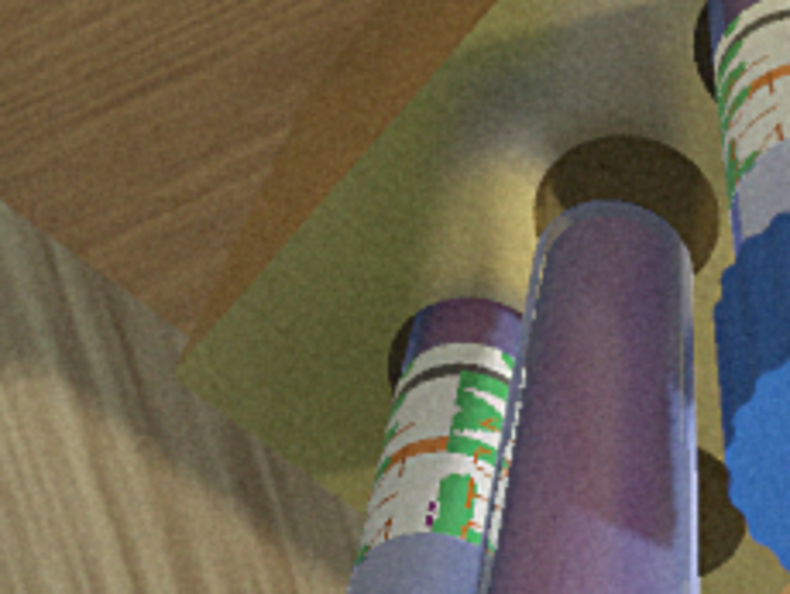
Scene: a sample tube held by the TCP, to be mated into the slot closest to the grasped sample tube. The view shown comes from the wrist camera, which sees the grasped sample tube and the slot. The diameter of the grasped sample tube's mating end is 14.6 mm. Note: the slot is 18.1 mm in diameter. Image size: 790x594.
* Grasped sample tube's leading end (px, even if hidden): (612, 267)
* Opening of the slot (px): (625, 218)
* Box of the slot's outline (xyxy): [532, 135, 720, 299]
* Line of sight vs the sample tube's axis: 32.2 degrees
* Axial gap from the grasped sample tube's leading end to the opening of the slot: 7.4 mm
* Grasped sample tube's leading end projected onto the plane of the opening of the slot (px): (614, 221)

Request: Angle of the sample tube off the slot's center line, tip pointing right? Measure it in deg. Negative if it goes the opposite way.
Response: 1.6

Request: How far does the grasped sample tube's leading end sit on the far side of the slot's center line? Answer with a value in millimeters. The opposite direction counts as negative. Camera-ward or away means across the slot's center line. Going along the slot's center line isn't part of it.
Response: 0.4

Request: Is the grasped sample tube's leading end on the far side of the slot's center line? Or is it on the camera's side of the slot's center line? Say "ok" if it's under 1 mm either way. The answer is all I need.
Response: ok

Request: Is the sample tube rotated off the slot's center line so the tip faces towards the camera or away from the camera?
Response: Away
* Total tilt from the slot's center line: 2.9 degrees
